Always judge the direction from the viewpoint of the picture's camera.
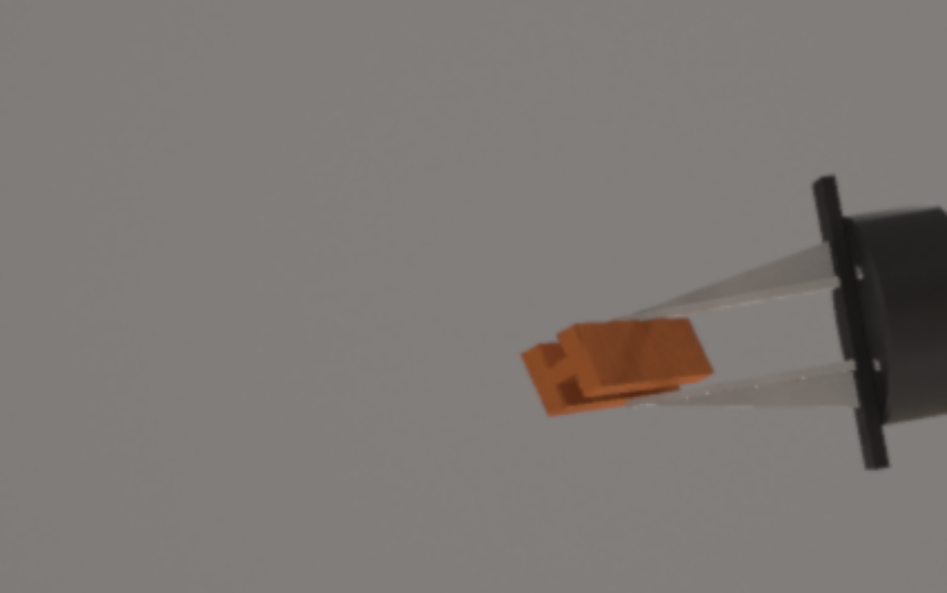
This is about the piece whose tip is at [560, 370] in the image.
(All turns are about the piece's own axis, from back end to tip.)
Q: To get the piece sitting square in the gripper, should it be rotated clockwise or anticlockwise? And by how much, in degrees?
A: 16 degrees clockwise

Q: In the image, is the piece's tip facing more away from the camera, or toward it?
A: Toward

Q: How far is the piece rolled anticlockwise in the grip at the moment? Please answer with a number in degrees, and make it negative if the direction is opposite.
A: +16
